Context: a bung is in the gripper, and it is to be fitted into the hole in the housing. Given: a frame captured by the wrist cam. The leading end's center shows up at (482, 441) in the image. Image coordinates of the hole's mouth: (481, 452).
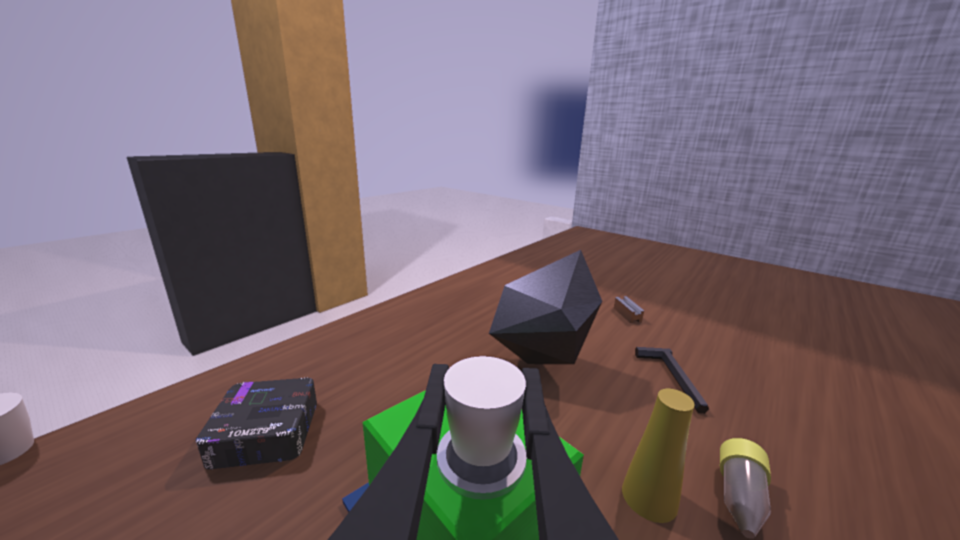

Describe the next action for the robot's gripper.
It's lined up and straight, so push it straight in.
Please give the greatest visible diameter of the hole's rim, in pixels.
72 px
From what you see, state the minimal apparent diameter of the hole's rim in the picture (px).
58 px
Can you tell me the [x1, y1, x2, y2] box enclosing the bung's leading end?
[452, 419, 511, 466]
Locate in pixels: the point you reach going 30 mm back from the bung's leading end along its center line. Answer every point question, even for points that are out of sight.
(484, 382)
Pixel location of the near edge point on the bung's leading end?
(481, 466)
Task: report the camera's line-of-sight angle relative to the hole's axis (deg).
43.1°
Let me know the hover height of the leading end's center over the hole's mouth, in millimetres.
6.2 mm
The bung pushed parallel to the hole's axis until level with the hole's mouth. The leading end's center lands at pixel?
(481, 452)
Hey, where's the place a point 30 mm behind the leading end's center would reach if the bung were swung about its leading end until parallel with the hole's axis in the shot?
(484, 382)
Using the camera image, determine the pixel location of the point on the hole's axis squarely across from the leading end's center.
(482, 441)
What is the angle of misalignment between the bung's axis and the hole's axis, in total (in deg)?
0.1°
